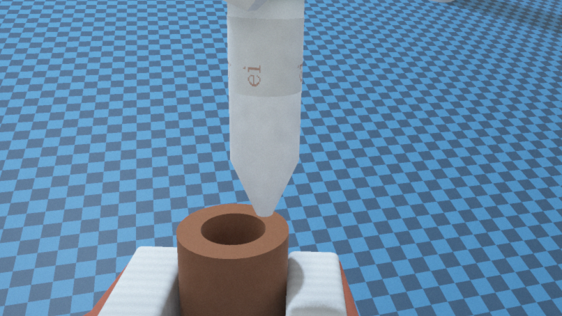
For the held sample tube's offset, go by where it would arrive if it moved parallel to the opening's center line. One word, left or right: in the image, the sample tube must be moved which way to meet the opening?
left
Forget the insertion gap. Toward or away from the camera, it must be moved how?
Away from the camera
